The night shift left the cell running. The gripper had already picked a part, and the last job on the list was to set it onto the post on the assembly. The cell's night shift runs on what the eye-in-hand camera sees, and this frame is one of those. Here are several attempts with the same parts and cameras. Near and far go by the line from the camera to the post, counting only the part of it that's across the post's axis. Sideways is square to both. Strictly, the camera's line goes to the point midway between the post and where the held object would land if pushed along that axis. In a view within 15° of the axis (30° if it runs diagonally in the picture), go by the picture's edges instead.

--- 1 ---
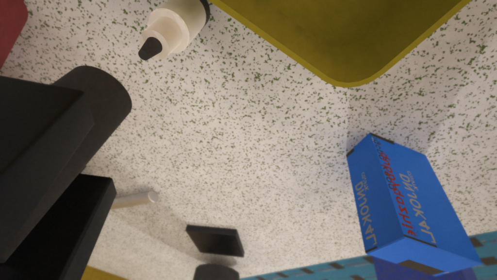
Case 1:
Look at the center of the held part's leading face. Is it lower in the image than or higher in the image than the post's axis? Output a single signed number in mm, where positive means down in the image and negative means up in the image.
0.0
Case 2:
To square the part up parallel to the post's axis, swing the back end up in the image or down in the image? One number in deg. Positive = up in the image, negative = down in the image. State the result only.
0
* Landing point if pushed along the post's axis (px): [143, 55]
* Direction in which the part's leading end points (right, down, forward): [0.15, -0.69, 0.71]

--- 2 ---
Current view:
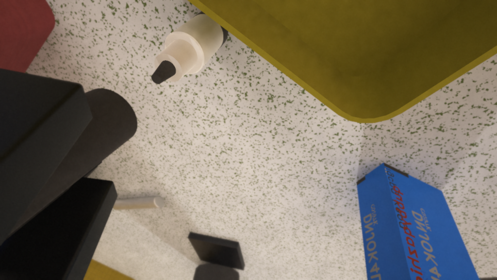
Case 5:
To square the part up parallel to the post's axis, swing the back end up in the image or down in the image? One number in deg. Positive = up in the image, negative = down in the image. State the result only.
-8
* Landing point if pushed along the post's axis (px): [148, 82]
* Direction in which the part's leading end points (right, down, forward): [0.16, -0.48, 0.86]

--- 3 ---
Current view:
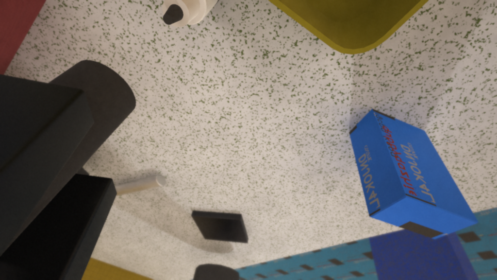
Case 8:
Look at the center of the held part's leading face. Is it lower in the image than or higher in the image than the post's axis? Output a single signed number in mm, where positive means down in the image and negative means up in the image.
+3.2
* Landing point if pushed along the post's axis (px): [167, 31]
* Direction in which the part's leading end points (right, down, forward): [0.26, -0.71, 0.65]

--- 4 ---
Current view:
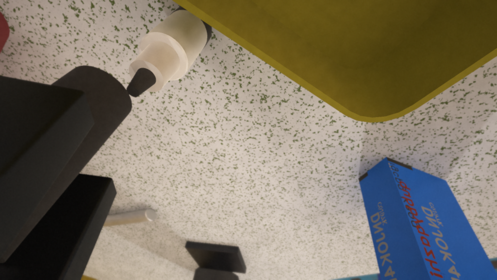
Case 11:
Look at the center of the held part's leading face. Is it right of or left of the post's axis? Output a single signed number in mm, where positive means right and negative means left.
-5.5
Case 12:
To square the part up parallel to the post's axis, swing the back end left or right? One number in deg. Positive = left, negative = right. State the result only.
0
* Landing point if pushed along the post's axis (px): [111, 85]
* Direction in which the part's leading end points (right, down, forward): [0.15, -0.69, 0.71]

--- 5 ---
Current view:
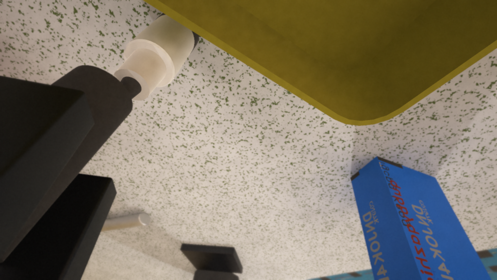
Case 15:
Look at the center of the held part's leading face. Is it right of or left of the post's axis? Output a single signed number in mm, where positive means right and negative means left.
-4.3
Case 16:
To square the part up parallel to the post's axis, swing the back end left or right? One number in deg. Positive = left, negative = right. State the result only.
-2
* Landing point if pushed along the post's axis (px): [104, 92]
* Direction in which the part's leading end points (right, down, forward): [0.17, -0.69, 0.70]

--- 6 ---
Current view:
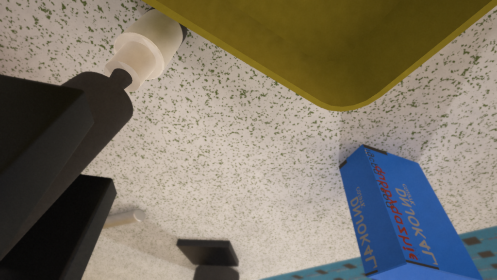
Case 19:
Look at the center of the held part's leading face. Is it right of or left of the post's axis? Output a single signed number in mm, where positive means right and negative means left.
+0.3
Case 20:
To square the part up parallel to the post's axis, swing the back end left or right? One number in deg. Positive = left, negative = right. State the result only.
-6
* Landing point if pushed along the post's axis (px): [112, 90]
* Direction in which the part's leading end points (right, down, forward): [0.15, -0.64, 0.75]

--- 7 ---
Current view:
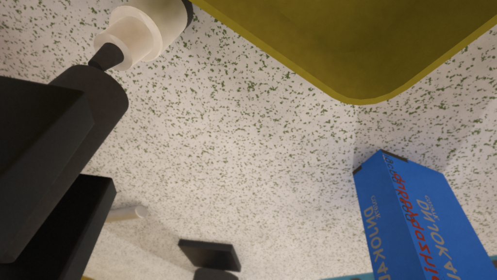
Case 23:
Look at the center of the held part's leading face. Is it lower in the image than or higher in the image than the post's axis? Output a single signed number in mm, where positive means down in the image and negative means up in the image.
+5.3
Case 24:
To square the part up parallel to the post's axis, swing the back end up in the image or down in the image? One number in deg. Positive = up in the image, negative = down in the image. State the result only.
+2
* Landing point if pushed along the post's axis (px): [104, 87]
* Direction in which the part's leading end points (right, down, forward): [0.10, -0.71, 0.70]

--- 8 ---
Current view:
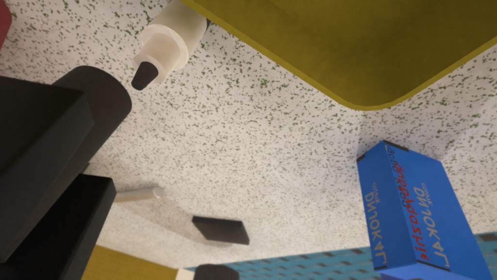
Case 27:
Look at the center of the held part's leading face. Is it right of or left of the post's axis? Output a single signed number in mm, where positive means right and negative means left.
-6.1
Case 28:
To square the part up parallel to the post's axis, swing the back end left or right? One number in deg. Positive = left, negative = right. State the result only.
-4
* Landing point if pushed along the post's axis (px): [118, 74]
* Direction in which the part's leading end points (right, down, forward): [0.15, -0.69, 0.71]
